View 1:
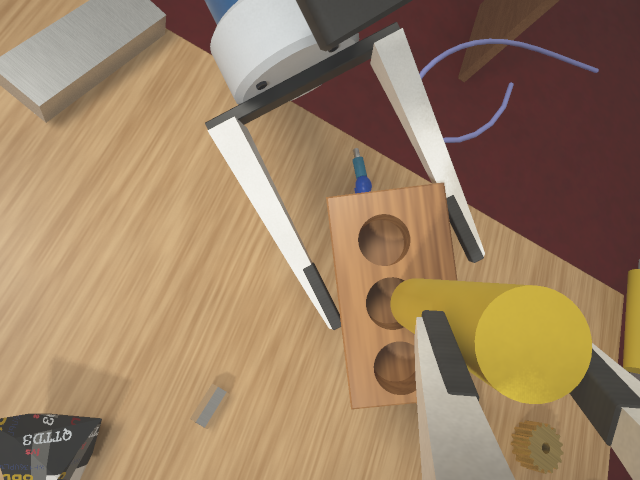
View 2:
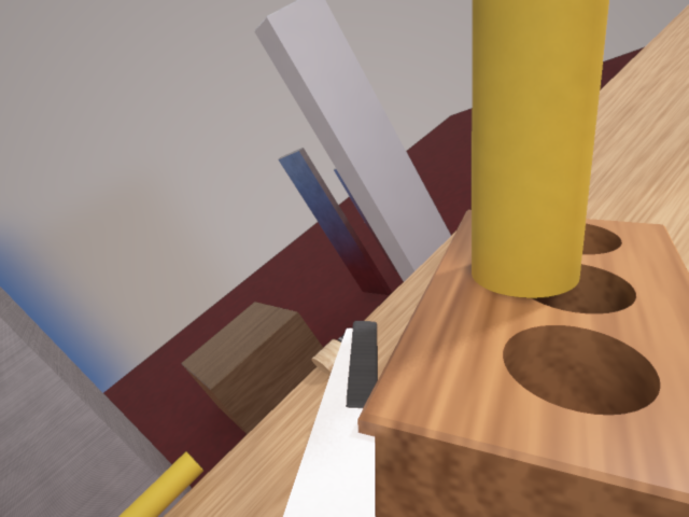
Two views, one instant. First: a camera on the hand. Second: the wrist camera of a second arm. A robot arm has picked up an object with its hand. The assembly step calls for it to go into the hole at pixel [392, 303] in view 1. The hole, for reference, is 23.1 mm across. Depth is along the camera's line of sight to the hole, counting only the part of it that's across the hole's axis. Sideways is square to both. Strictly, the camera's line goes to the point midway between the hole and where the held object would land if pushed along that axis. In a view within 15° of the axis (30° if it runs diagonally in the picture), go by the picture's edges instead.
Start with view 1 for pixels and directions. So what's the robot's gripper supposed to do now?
Swing the object's rear end 3° left, pivoting on its tip. Move the object 10.3 mm left. Then push it straight in.
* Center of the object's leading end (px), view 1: [416, 304]
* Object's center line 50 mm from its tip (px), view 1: [448, 315]
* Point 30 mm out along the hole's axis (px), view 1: [399, 309]
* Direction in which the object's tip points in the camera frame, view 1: [0.00, 0.06, 1.00]
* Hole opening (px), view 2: [573, 285]
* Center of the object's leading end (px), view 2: [523, 273]
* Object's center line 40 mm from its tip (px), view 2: [533, 79]
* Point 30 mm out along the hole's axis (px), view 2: [598, 141]
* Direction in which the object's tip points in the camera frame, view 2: [0.10, 0.91, 0.41]
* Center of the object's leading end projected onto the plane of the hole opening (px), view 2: [523, 276]
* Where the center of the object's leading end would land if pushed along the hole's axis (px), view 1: [415, 303]
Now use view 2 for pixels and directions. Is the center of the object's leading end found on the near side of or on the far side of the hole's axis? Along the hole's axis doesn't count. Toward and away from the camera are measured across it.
Far side
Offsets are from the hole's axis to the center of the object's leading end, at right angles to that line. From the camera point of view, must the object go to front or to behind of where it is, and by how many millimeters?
To front, 1.0 mm
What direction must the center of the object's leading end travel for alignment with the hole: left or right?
Right
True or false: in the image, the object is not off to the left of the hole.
False
